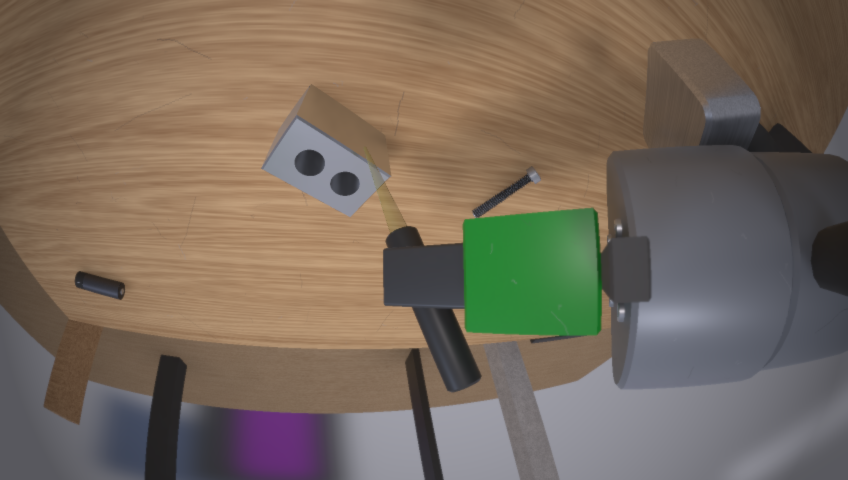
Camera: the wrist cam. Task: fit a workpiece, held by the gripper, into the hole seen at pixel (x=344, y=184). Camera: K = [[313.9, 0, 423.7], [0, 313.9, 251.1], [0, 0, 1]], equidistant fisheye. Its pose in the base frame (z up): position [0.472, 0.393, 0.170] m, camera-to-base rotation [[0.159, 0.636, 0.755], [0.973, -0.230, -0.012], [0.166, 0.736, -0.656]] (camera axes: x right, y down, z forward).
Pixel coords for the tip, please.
x=364, y=147

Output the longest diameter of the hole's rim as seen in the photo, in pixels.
30 px

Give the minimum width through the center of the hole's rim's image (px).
24 px

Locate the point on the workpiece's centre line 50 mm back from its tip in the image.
x=405, y=246

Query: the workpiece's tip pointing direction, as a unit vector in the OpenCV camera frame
[-0.38, -0.88, 0.28]

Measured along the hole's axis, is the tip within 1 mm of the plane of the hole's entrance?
yes

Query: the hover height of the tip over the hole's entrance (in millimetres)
0.5 mm

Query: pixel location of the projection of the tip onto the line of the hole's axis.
x=344, y=184

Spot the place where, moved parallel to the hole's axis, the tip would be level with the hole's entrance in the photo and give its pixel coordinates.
x=364, y=147

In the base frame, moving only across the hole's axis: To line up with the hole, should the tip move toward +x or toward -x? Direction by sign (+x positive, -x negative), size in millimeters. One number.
16.5

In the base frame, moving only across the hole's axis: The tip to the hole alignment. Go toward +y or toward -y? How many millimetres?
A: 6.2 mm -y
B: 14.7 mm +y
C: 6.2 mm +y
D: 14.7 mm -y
D

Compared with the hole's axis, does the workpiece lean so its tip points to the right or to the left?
left

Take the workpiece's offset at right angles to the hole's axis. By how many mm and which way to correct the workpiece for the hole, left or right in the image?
9.0 mm left

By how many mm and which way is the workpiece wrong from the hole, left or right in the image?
9.0 mm right

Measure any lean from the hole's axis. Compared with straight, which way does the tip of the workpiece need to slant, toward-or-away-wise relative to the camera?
Away from the camera

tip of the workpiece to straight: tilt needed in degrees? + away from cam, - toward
+20.3°

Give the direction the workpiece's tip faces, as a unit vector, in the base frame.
[-0.41, -0.18, -0.90]

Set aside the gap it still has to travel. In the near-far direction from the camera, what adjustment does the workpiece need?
Move it farther from the camera.

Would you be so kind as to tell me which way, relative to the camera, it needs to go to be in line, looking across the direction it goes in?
Away from the camera

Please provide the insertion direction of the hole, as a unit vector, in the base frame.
[0.00, 0.00, -1.00]

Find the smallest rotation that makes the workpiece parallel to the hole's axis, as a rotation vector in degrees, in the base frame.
[10, -24, 0]
